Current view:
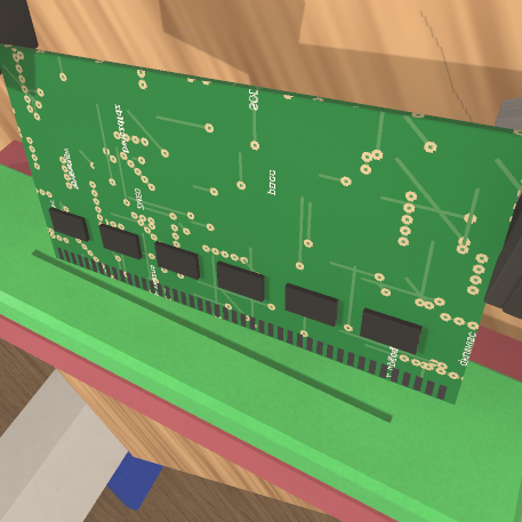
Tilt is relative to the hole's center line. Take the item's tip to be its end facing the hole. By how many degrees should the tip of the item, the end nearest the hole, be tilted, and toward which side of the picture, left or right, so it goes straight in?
4.8° to the left
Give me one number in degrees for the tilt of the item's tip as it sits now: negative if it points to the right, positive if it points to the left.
-4.8°
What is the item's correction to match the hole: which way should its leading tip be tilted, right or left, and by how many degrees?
Left, 4.8 degrees
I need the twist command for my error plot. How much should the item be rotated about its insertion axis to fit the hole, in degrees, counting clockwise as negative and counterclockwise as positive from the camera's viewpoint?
1.6°
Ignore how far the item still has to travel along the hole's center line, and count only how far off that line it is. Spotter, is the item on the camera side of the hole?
Yes
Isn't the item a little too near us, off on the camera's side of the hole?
Yes
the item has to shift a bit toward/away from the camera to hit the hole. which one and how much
away, 4.7 mm
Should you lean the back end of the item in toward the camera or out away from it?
toward
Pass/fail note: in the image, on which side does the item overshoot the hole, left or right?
Right
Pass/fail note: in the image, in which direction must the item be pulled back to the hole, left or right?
Left
